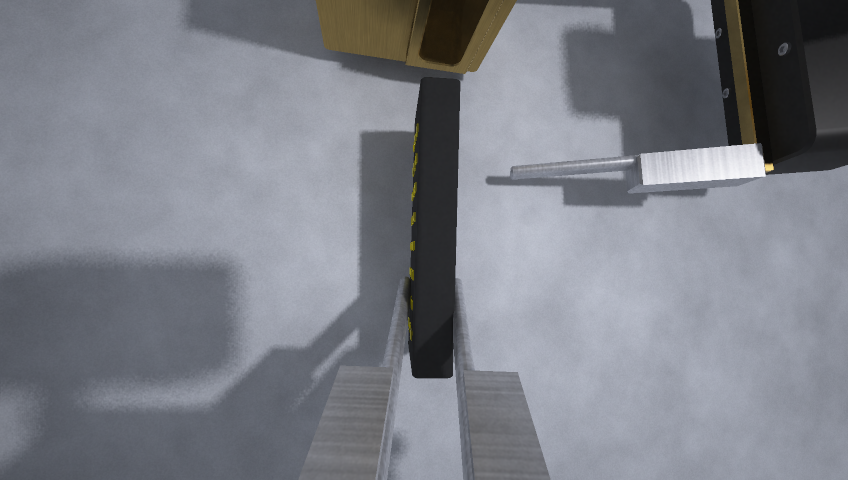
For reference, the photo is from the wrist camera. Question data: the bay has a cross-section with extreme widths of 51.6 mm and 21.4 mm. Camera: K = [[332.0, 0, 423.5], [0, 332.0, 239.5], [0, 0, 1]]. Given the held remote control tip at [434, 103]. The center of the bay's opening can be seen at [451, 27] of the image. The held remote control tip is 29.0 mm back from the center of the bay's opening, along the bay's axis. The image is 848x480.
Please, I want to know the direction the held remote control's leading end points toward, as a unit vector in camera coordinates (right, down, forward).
[0.03, -1.00, 0.03]
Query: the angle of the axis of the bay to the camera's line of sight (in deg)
52°
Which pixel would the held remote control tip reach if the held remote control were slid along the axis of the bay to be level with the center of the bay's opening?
[437, 43]
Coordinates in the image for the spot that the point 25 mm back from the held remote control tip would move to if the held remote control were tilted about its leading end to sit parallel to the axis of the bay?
[432, 156]
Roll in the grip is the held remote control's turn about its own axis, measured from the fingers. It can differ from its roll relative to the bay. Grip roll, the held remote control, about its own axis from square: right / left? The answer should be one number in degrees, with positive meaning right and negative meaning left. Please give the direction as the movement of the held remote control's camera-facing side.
6
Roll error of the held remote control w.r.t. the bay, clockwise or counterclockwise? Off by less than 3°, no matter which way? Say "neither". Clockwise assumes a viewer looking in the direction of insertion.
Counterclockwise
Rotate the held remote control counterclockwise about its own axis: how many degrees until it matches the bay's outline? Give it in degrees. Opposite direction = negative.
-5
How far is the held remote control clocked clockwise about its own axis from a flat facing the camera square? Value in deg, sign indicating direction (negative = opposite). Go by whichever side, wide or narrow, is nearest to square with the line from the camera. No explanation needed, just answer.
6
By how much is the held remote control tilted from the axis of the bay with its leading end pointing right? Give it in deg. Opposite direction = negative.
-1
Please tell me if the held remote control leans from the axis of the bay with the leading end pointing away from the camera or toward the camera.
Toward
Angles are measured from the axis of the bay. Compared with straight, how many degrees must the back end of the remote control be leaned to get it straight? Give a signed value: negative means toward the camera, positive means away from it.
-4°
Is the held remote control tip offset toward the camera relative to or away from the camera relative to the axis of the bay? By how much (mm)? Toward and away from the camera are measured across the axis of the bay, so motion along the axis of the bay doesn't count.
Away, 10 mm
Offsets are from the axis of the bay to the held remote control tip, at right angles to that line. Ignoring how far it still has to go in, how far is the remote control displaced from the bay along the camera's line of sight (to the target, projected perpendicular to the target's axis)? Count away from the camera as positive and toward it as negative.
+10 mm
